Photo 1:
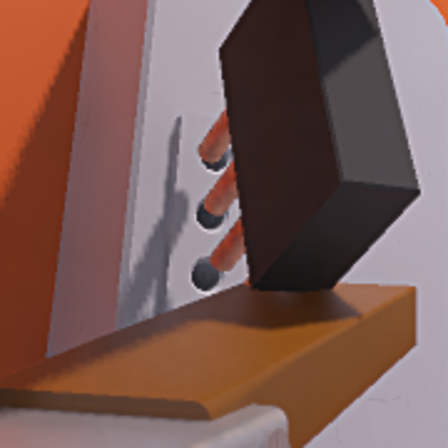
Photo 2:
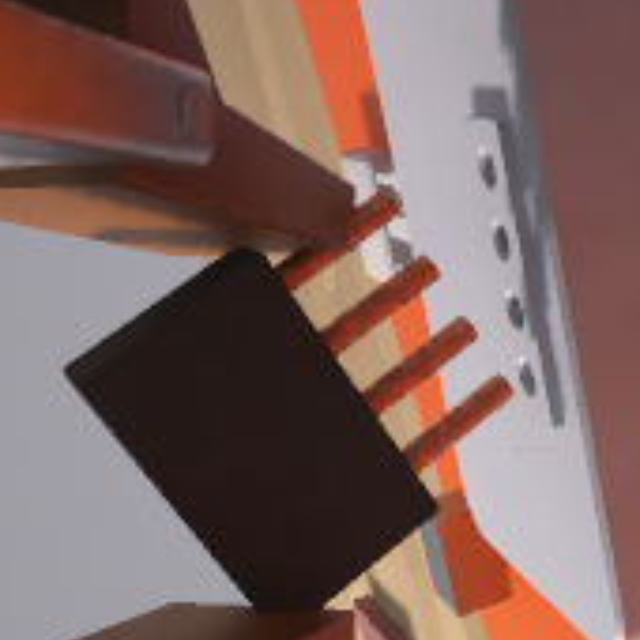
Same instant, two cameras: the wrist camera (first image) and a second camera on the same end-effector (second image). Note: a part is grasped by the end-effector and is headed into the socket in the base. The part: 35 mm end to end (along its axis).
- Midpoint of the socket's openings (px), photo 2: [507, 275]
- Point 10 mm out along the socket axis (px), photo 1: [249, 230]
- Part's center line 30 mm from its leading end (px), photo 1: [330, 87]
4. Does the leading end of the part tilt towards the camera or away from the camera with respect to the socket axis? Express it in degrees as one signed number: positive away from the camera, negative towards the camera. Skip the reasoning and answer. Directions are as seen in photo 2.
0
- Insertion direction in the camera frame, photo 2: [0.90, -0.28, 0.32]
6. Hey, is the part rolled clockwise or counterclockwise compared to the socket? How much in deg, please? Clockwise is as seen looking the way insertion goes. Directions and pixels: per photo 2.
Counterclockwise, 1°
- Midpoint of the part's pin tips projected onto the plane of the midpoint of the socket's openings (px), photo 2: [517, 278]
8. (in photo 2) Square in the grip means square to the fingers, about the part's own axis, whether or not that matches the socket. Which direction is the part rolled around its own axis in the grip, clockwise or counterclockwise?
Clockwise
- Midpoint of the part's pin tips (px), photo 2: [450, 296]
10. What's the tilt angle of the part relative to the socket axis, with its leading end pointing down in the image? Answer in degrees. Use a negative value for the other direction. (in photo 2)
-21
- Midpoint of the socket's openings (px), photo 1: [209, 244]
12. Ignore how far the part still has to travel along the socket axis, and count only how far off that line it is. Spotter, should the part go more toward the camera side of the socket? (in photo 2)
No
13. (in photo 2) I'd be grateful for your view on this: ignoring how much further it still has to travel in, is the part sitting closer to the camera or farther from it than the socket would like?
closer
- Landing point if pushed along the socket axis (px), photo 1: [188, 243]
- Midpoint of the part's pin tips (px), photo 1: [218, 232]
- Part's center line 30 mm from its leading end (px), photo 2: [218, 474]
